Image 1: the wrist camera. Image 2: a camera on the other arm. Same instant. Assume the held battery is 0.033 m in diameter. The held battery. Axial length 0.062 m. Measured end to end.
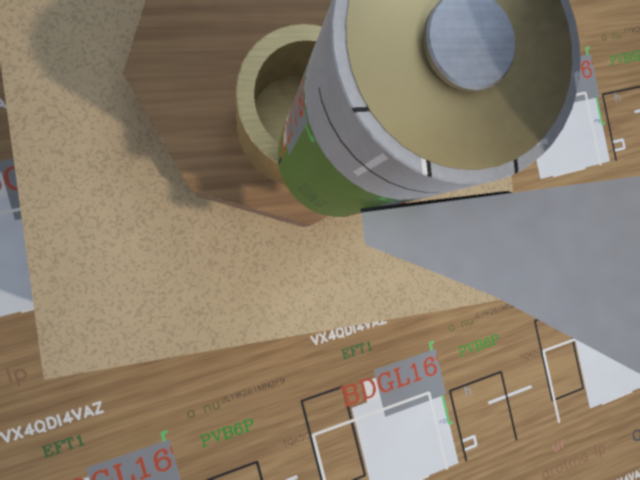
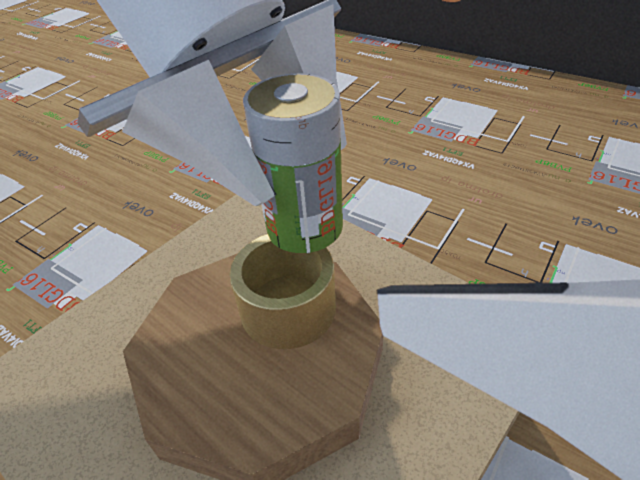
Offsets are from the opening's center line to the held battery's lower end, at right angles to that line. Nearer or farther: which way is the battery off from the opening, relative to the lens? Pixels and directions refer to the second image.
Farther

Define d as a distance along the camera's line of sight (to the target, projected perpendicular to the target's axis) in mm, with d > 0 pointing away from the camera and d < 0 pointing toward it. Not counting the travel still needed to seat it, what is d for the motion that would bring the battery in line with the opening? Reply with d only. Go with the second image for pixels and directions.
-15.3

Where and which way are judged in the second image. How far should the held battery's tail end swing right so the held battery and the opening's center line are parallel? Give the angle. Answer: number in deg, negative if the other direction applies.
0
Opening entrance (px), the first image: (312, 98)
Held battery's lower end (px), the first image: (337, 157)
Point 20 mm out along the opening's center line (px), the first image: (328, 68)
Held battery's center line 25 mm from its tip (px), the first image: (367, 131)
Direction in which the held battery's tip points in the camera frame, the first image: [-0.21, 0.01, 0.98]
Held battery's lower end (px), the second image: (304, 226)
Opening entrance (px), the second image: (281, 267)
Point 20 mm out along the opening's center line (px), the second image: (276, 232)
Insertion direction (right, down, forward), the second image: [0.05, 0.70, 0.71]
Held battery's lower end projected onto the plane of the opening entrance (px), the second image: (305, 238)
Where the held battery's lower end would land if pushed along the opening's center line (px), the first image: (331, 162)
